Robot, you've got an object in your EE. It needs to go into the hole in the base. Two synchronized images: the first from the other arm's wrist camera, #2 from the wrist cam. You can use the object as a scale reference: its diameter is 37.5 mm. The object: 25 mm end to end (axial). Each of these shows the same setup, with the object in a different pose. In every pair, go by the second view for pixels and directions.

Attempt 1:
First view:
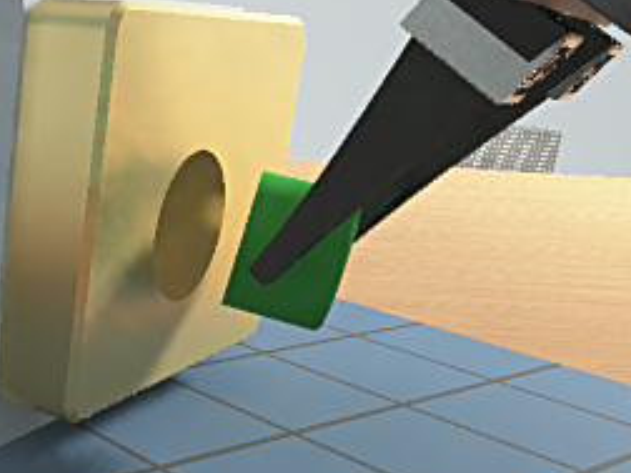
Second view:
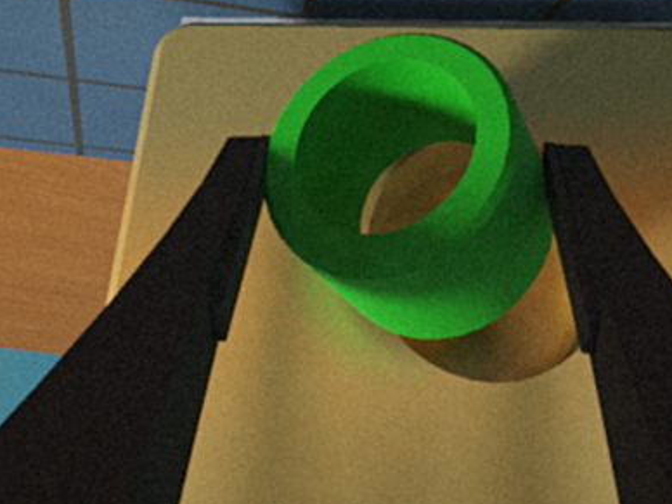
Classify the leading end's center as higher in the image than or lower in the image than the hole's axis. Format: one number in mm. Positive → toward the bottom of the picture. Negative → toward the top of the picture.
-2.4
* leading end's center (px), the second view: (438, 216)
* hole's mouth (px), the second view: (488, 248)
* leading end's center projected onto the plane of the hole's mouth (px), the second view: (435, 233)

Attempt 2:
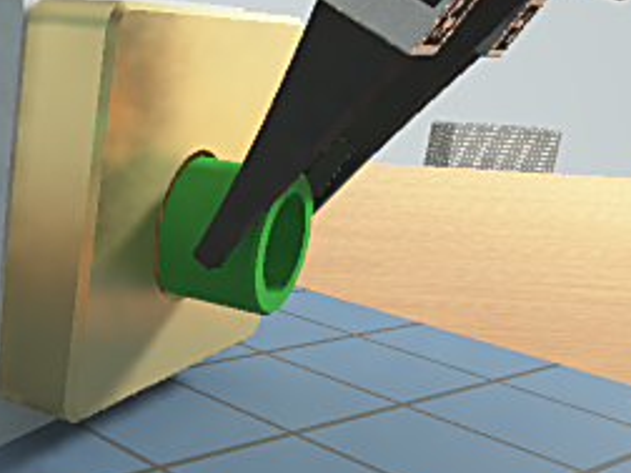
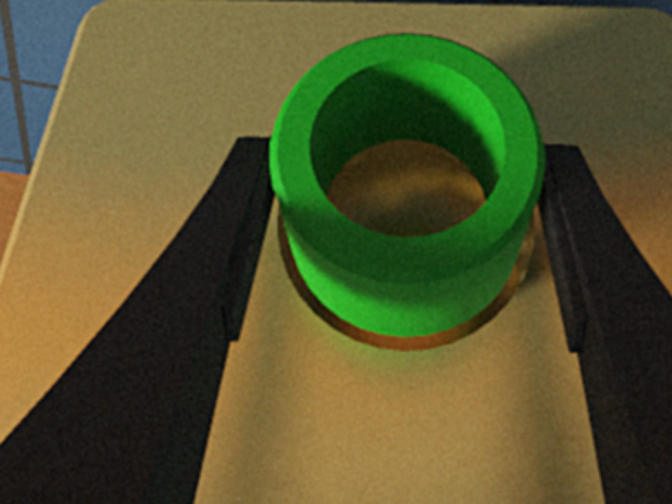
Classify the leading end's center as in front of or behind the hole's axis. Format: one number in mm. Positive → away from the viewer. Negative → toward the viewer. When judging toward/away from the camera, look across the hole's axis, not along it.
0.0
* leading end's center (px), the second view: (405, 214)
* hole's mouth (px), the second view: (405, 214)
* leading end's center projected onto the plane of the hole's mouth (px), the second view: (405, 214)

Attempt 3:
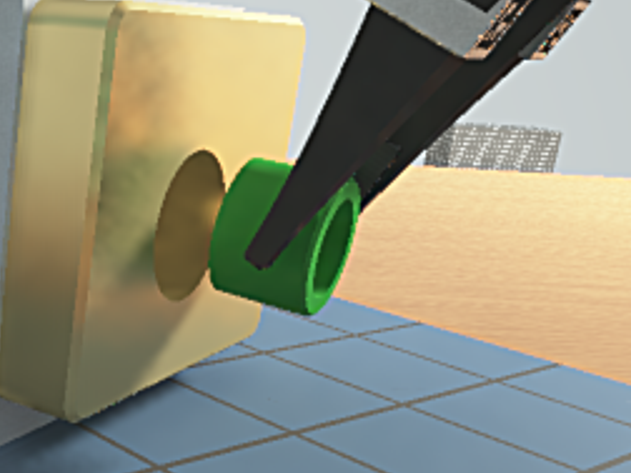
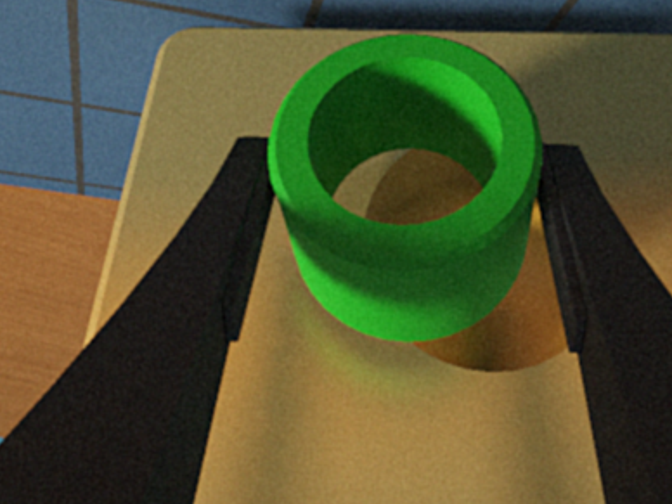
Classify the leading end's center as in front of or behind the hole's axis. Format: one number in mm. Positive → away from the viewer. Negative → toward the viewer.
-1.9
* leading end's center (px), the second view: (409, 221)
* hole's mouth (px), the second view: (484, 239)
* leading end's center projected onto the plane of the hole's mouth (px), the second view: (409, 240)

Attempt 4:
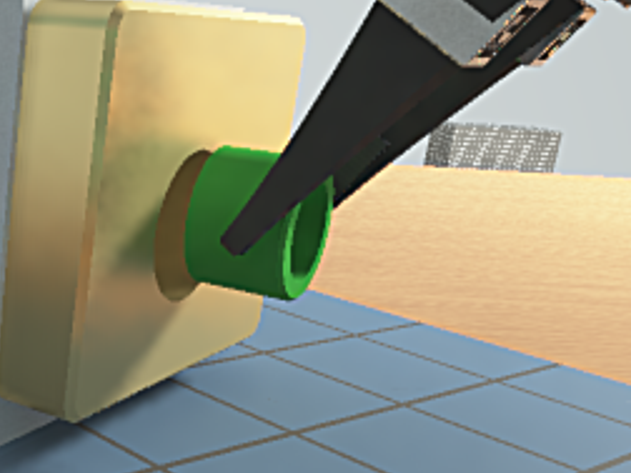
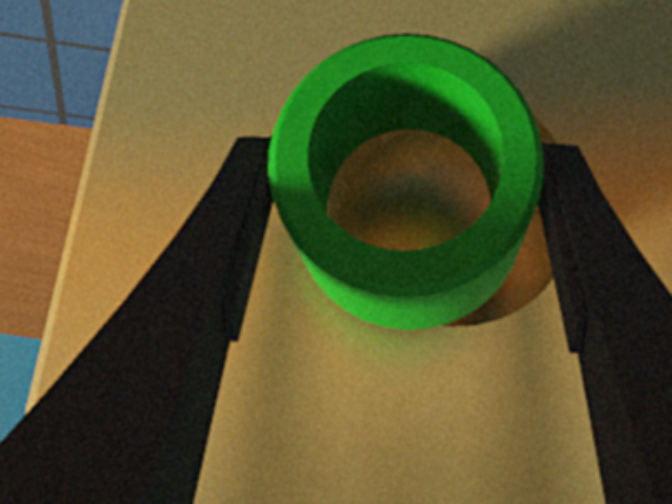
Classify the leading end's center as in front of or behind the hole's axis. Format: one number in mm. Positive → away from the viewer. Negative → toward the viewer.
-3.8
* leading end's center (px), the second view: (409, 206)
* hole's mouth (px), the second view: (451, 194)
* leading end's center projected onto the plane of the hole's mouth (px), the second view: (408, 211)

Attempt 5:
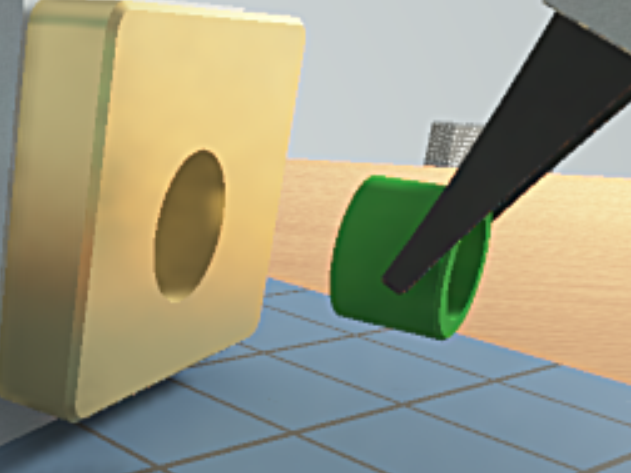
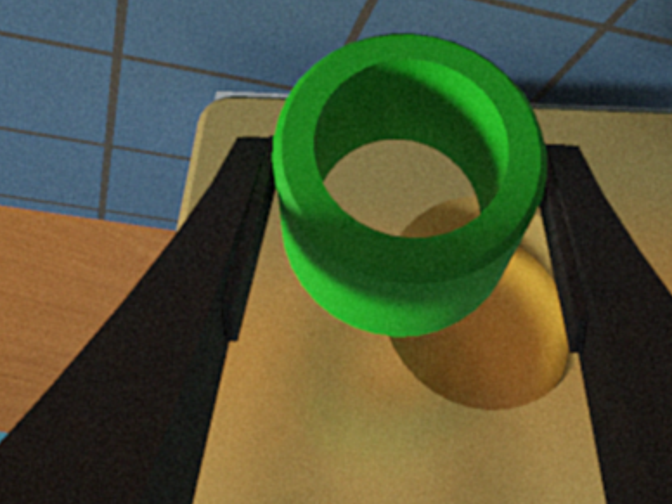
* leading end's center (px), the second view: (398, 214)
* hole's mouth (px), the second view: (484, 294)
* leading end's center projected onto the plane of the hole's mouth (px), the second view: (393, 288)

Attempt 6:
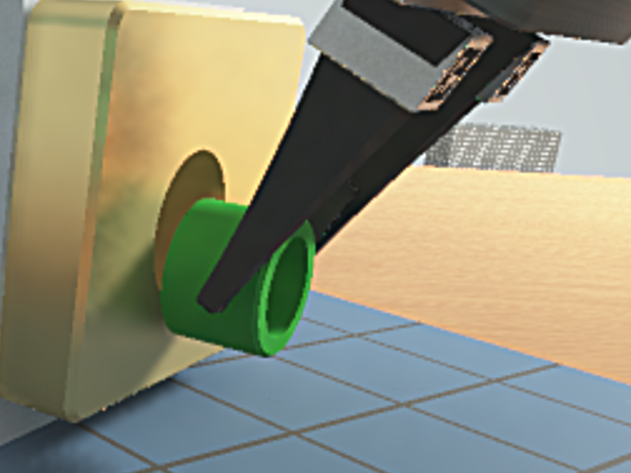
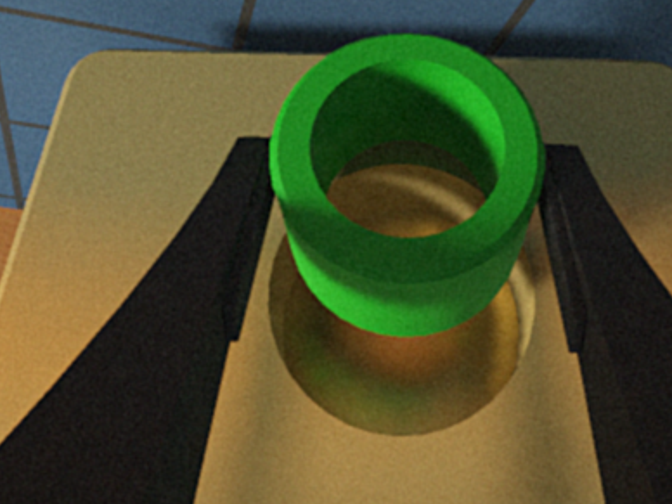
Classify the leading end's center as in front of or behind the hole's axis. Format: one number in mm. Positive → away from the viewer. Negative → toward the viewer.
+10.6
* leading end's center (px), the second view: (405, 214)
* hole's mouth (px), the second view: (400, 286)
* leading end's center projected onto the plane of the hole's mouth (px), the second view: (405, 220)
